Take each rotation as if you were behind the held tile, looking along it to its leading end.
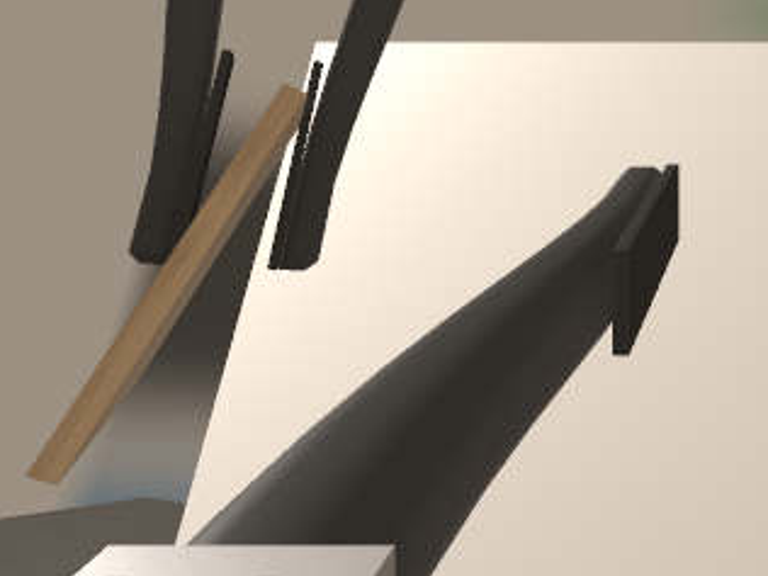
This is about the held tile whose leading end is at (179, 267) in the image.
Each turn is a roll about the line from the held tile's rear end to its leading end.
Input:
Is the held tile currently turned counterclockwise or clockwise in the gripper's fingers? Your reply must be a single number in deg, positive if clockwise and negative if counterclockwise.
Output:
-19
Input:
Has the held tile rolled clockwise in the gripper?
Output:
No
